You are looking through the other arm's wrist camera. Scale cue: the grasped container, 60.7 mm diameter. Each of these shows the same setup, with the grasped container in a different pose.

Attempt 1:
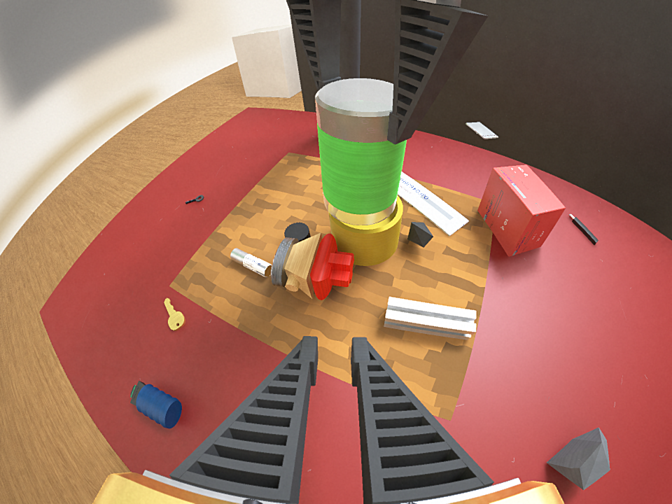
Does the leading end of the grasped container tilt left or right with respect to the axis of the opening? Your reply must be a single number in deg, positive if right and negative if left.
-3

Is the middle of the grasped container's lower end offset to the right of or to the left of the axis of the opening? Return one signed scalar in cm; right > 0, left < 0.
-0.51

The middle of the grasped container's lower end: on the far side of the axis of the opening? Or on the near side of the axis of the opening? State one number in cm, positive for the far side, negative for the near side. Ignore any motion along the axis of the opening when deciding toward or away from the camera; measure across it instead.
-2.12
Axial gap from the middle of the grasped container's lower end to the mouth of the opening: 2.64 cm

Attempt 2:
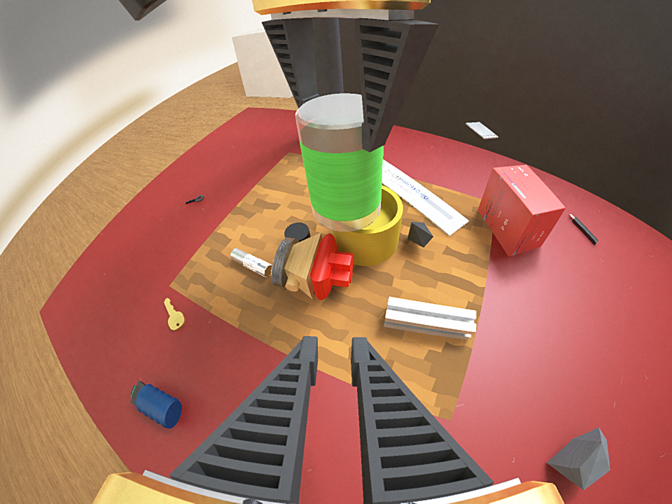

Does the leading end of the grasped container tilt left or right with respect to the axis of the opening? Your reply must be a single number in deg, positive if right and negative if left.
0

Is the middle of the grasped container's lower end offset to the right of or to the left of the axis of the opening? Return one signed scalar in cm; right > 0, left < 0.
-1.77

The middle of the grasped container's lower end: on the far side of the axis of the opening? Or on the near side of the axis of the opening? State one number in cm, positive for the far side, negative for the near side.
-1.59
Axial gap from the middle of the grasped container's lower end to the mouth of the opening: 1.25 cm

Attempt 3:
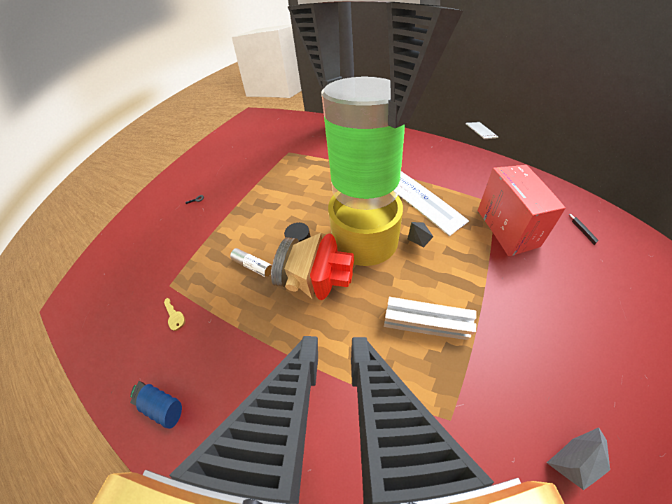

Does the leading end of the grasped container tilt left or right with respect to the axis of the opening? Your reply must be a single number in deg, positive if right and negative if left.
0

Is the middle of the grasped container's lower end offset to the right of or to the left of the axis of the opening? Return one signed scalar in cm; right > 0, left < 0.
0.00

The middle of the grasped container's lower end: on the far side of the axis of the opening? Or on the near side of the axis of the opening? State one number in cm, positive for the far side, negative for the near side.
0.05
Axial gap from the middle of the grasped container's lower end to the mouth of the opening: 2.09 cm

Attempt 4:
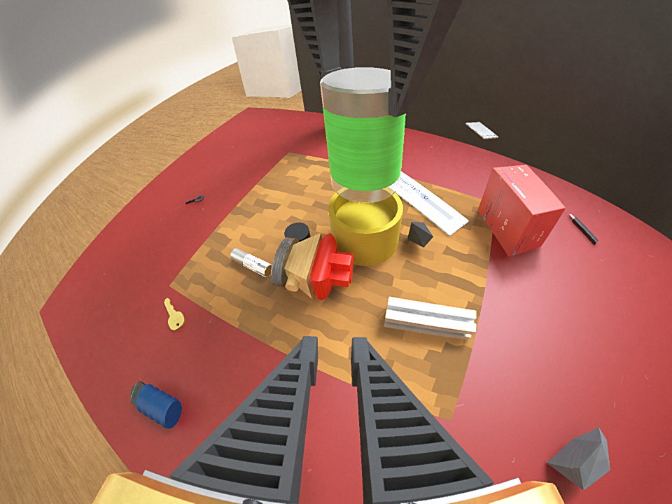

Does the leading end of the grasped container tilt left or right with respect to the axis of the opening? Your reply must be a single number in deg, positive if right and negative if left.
0

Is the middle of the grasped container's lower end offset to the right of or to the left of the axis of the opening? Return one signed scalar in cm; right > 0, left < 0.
0.00

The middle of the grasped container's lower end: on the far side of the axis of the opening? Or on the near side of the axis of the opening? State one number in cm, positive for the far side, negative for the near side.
0.00
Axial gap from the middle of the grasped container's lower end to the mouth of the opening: 2.93 cm

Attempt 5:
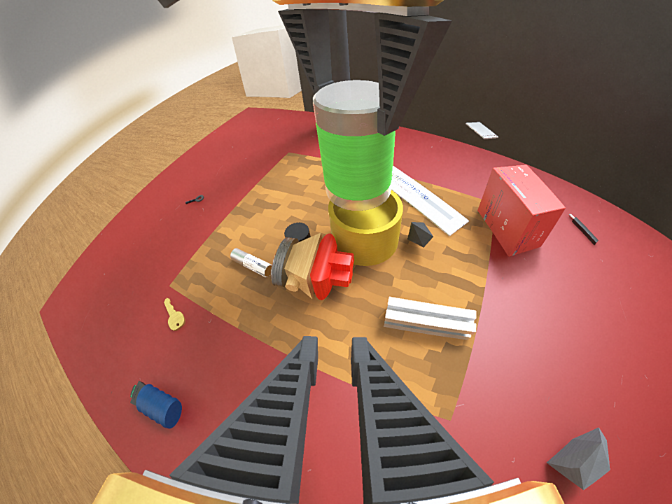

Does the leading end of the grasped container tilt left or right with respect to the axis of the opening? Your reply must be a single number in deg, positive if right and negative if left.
0

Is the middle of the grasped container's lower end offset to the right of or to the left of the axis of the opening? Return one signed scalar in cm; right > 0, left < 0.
-0.66

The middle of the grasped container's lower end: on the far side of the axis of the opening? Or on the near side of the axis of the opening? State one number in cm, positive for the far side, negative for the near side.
0.55
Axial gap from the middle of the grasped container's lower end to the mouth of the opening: 1.67 cm

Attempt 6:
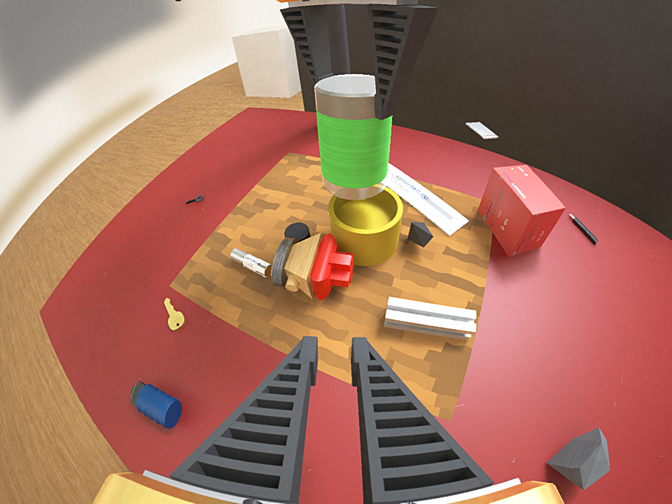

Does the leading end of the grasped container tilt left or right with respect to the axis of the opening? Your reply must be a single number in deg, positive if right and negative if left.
-2

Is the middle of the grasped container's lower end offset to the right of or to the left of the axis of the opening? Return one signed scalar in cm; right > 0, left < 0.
-1.02

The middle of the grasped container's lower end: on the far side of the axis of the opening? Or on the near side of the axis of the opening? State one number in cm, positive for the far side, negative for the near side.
1.36
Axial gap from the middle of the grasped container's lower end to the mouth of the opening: 1.96 cm

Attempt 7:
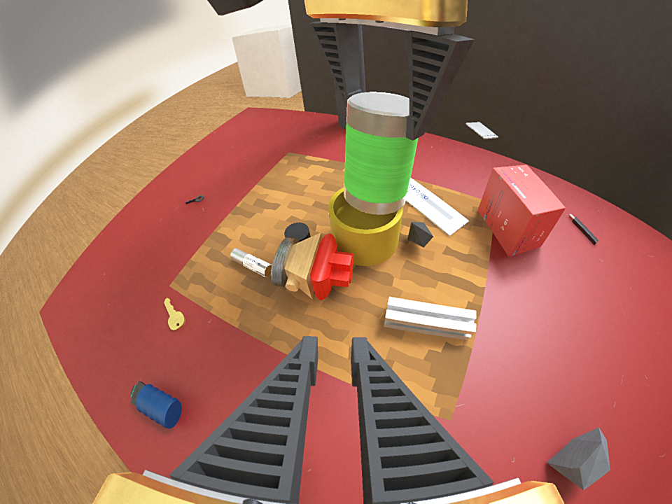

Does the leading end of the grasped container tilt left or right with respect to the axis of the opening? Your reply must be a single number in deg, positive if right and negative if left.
-5

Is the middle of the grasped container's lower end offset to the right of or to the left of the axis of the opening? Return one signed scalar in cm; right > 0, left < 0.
0.87

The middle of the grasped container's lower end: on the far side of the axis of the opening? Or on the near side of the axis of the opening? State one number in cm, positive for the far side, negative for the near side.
1.00
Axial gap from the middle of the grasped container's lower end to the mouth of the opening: 0.36 cm

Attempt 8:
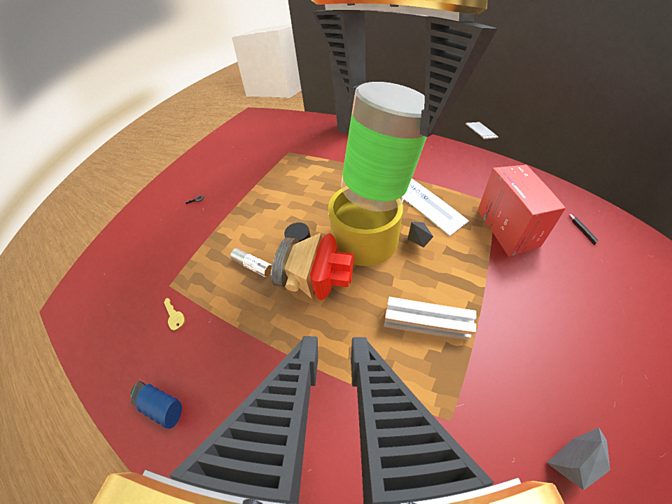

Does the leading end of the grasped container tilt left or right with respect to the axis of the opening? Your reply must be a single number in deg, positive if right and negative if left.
-10

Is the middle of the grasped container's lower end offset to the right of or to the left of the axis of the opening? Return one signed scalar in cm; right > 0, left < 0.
0.68

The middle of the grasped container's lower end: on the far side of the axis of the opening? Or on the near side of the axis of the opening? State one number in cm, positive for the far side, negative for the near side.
0.60
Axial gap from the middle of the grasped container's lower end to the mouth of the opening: 1.52 cm
